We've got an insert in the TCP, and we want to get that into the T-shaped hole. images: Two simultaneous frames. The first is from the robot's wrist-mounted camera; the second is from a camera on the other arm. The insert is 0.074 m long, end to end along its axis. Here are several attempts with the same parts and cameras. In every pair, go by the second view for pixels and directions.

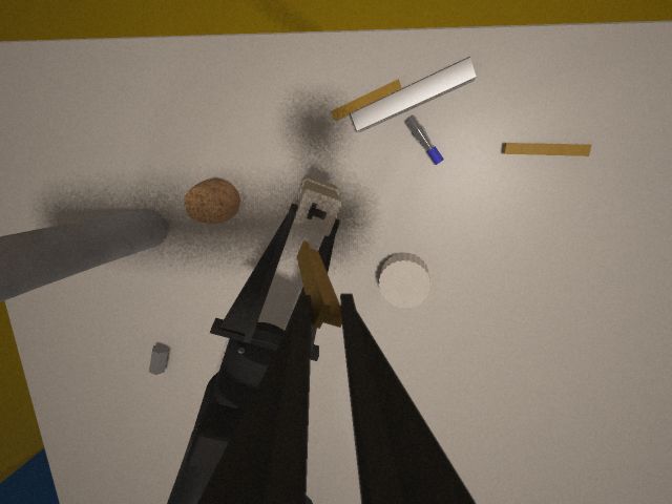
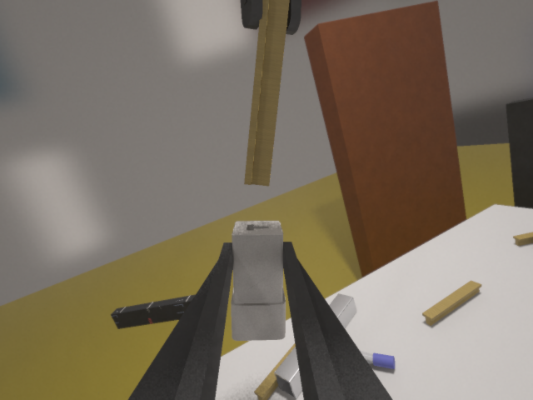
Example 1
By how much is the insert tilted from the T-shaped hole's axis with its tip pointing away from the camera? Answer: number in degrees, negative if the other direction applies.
-1
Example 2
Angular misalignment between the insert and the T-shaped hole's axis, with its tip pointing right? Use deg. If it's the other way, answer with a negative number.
-6
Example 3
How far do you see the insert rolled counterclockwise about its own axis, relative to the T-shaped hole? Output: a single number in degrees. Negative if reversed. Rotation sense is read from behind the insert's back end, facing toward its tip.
-4
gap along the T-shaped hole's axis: 25 mm

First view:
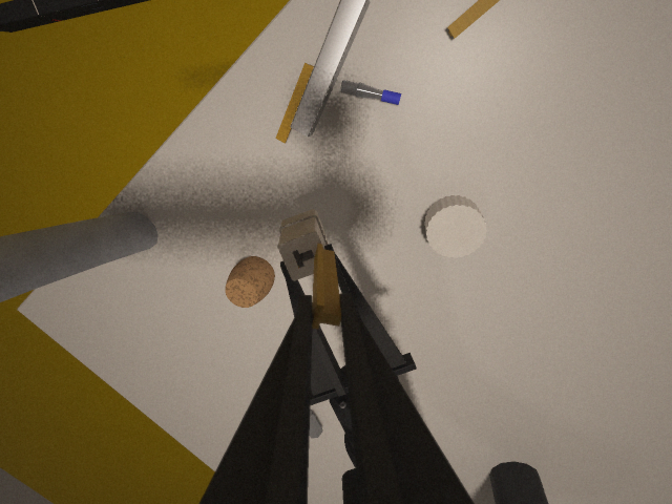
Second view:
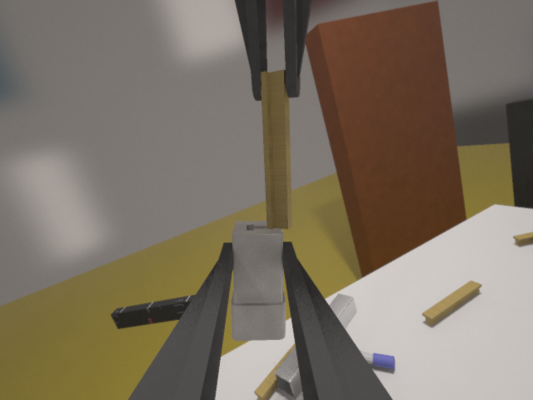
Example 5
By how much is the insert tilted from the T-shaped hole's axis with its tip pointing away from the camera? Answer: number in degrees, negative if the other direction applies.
0
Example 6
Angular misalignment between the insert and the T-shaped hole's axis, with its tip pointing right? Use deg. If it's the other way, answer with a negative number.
2
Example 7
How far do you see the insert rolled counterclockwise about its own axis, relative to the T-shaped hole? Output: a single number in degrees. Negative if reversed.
-32
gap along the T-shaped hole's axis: 0 mm
